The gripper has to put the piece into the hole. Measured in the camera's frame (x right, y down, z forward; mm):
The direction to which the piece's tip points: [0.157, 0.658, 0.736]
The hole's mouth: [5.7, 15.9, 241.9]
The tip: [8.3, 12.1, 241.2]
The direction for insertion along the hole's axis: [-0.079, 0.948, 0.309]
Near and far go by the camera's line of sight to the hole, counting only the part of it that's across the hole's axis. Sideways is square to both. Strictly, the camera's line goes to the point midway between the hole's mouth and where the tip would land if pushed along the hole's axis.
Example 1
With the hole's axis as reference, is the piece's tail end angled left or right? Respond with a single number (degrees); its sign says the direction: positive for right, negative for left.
-11
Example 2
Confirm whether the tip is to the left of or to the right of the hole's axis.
Right
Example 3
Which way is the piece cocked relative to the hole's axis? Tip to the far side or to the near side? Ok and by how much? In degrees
31° to the far side
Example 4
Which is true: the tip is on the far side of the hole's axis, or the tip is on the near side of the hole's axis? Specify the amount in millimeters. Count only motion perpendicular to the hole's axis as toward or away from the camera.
0.6 mm to the far side
